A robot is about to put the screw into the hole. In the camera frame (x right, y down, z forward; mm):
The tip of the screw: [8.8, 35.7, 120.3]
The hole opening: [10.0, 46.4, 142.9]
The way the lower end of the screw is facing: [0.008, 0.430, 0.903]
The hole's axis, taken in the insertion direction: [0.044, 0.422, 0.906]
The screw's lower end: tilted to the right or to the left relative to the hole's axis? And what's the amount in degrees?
2° left
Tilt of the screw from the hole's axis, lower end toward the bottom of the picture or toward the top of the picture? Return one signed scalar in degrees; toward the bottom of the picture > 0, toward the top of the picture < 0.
0
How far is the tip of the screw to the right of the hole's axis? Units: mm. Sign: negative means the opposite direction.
-0.1
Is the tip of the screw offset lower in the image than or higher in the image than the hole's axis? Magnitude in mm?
0.1 mm higher
